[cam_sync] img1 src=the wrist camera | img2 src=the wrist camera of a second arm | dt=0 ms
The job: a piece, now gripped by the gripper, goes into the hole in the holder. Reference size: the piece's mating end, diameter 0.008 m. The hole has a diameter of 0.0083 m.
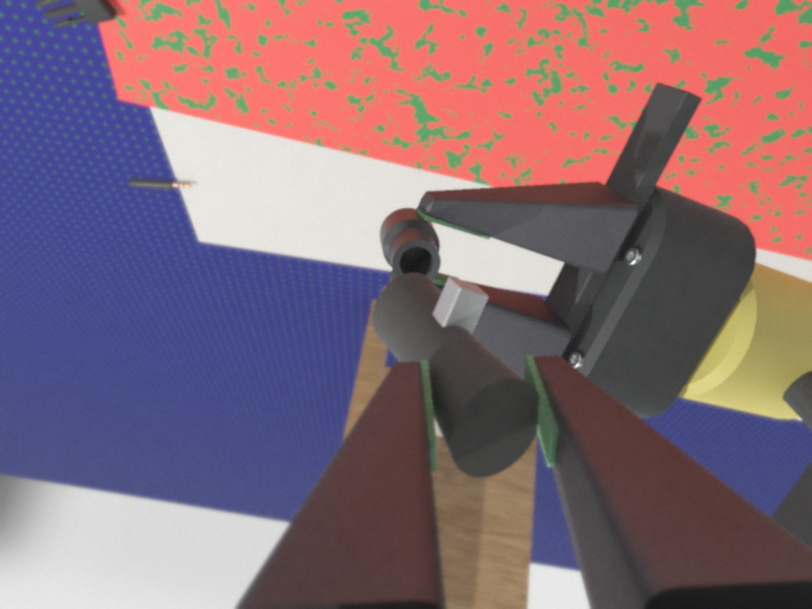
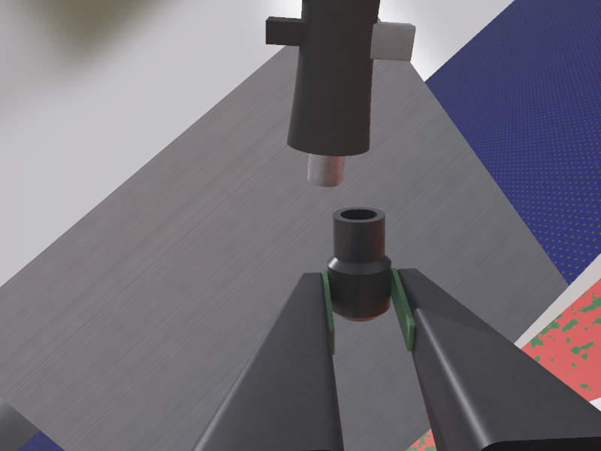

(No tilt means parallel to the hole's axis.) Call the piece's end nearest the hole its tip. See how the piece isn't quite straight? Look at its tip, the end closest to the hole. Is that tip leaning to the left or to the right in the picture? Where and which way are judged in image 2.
Left
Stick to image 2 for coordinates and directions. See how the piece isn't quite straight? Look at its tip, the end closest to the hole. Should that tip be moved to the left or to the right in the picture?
Right
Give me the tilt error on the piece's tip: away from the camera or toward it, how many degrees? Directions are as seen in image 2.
Away from the camera, 9°
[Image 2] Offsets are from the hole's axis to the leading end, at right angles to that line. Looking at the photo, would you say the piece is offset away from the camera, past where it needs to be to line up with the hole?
Yes
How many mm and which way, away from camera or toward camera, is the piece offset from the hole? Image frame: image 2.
2.6 mm away from the camera.
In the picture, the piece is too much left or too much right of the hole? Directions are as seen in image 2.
Too much left
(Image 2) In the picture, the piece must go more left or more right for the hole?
More right
